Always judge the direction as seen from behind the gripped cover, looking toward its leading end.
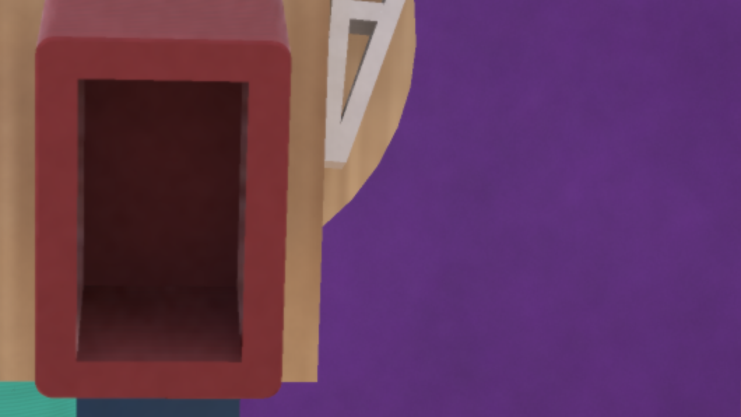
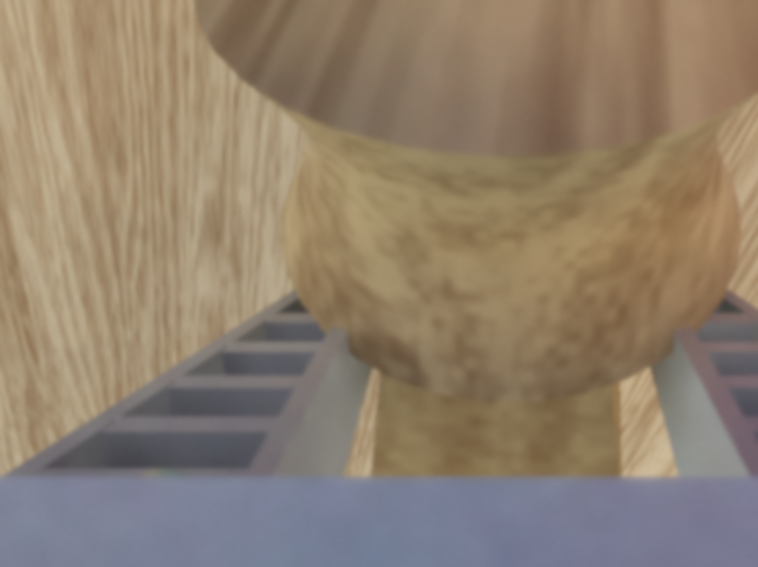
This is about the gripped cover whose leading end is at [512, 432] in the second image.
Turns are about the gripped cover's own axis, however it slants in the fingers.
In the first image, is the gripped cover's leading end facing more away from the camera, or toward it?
Toward

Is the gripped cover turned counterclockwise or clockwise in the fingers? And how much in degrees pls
Clockwise, 5 deg

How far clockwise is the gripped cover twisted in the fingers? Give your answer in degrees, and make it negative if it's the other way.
5
